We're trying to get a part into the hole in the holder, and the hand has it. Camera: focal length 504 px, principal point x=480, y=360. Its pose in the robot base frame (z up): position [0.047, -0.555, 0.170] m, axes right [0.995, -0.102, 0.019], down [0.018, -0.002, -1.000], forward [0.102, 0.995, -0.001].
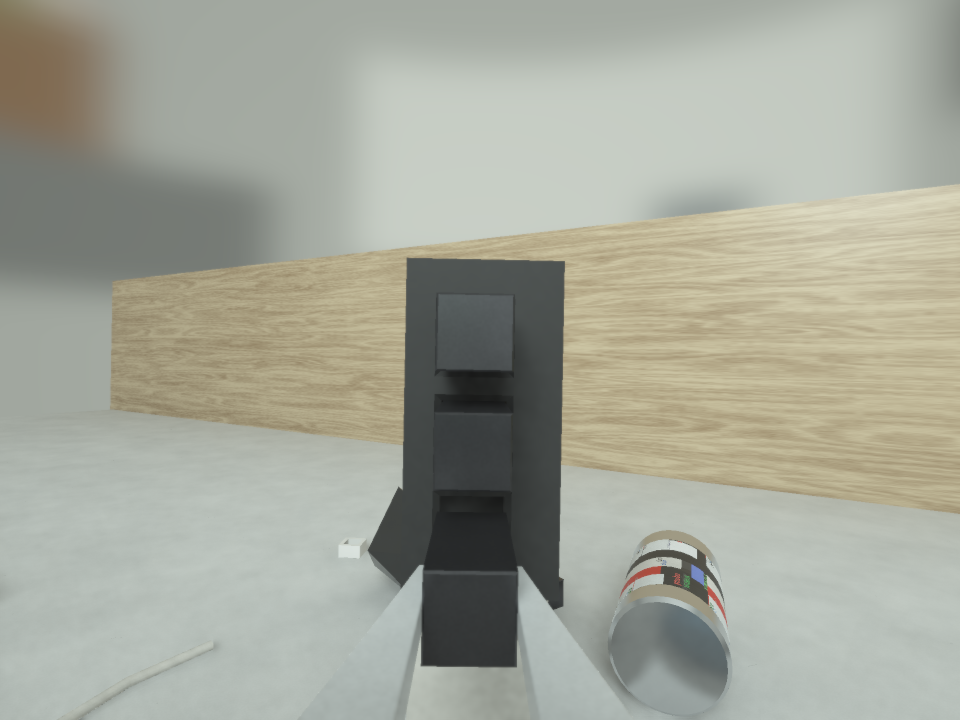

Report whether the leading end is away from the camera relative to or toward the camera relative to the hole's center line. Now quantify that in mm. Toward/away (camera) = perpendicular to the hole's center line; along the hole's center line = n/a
0.0 mm
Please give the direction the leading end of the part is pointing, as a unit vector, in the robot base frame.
[0.09, 1.00, 0.00]
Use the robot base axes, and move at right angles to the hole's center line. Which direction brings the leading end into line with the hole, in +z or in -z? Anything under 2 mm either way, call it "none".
none
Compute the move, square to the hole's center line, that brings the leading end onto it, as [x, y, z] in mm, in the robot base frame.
[0.1, 0.0, 0.0]
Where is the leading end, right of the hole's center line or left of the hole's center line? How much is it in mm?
Left, 0.1 mm
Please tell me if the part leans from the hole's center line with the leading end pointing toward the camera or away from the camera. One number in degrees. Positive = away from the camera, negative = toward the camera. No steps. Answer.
0.0
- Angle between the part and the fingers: 0.0°
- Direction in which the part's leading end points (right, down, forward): [-0.01, 0.00, 1.00]
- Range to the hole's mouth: 15.9 cm
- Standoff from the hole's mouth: 12.3 mm
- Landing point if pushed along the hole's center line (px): x=471, y=530
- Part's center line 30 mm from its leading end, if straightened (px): x=470, y=597
